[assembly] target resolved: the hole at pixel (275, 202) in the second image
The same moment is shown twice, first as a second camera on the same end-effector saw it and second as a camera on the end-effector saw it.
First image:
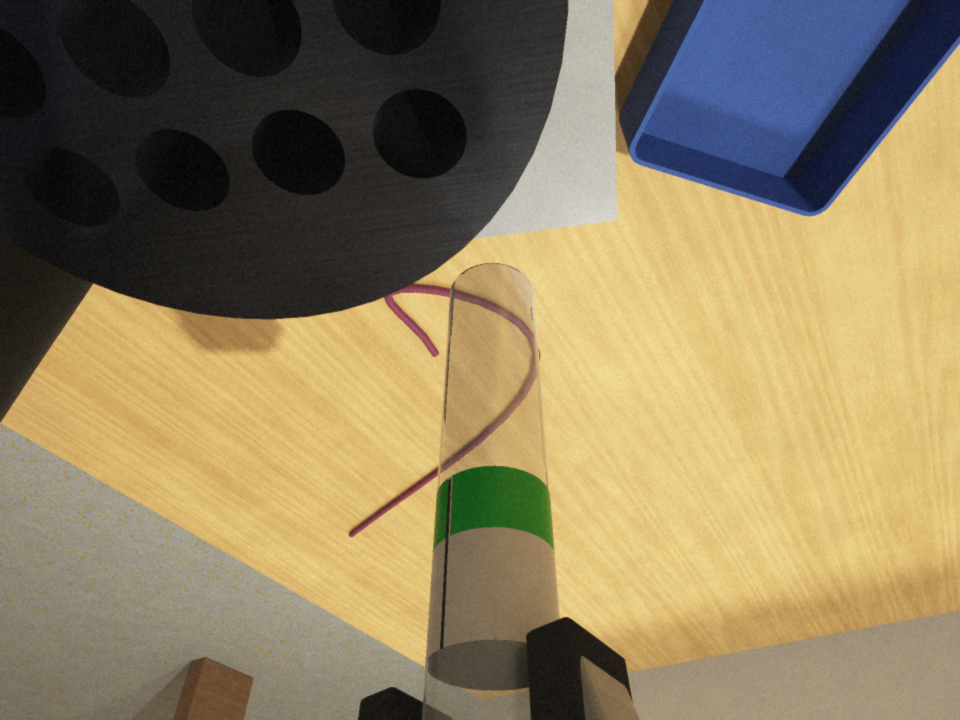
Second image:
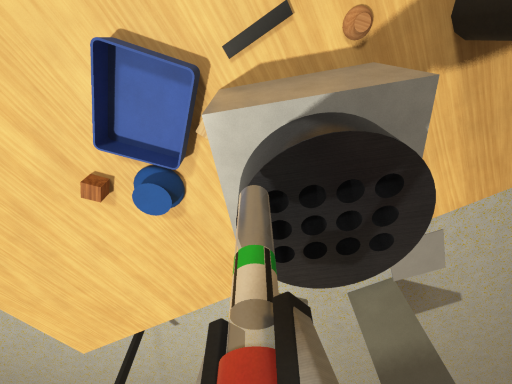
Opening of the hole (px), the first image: [419, 136]
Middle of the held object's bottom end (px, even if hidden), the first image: [491, 294]
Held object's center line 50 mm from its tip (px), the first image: [493, 484]
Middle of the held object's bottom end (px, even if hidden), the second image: [254, 197]
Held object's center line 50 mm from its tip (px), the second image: [254, 255]
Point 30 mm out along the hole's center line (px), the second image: [278, 226]
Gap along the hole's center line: 28.4 mm
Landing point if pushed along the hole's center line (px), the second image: [253, 176]
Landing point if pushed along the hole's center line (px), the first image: [491, 222]

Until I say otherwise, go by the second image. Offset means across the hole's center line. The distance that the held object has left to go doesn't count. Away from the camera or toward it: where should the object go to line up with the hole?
Away from it

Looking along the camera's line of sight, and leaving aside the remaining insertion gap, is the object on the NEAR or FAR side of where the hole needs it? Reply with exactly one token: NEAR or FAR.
NEAR

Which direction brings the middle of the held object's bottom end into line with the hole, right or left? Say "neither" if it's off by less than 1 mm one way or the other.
Right

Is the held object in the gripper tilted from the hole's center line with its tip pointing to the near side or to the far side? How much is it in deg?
0 degrees
